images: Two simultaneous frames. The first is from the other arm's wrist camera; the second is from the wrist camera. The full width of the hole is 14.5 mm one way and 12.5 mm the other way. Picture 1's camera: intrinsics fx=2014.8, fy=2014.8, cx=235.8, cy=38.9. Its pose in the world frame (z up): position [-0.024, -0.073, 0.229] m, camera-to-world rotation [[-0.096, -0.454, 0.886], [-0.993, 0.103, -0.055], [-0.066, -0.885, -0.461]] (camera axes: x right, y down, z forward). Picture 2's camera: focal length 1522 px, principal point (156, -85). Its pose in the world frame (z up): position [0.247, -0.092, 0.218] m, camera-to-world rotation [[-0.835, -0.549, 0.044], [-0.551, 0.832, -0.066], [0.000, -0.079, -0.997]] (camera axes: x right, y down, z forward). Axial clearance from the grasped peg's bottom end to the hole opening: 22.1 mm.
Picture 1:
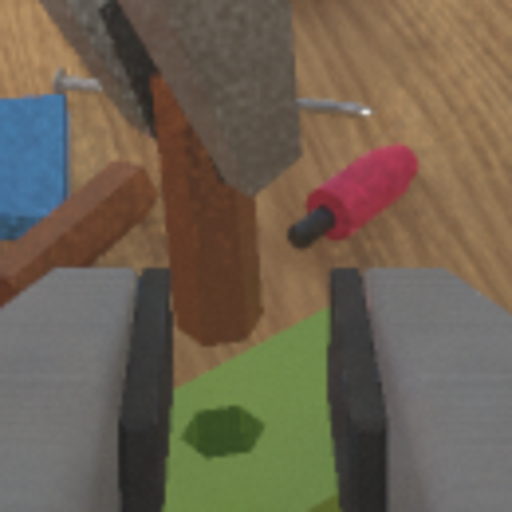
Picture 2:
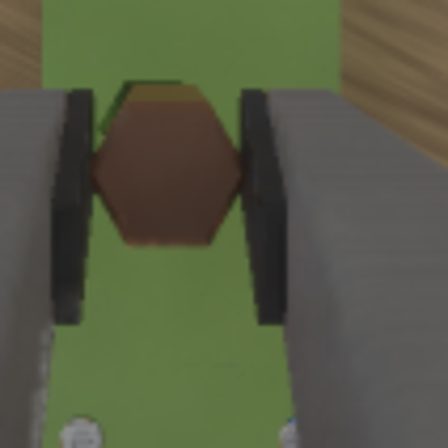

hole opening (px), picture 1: (223, 431)
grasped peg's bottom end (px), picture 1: (219, 324)
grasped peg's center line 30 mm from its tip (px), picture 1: (206, 163)
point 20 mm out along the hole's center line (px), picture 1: (214, 332)
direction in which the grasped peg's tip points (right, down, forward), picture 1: [0.07, 0.89, 0.46]
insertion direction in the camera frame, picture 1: [0.07, 0.89, 0.46]
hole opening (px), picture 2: (153, 128)
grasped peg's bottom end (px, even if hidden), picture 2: (164, 137)
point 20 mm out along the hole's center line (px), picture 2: (152, 138)
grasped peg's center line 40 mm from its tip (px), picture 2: (167, 167)
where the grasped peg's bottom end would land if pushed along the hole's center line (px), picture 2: (163, 126)
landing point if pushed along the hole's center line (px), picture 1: (229, 434)
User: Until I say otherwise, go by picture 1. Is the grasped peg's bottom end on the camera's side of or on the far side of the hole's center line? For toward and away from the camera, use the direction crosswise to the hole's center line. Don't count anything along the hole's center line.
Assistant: camera's side
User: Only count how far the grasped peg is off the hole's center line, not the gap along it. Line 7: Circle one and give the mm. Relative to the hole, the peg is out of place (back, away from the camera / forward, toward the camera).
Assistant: Forward, toward the camera, 1 mm
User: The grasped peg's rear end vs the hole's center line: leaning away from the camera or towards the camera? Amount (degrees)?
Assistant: 0.0 degrees
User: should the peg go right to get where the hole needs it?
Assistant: no
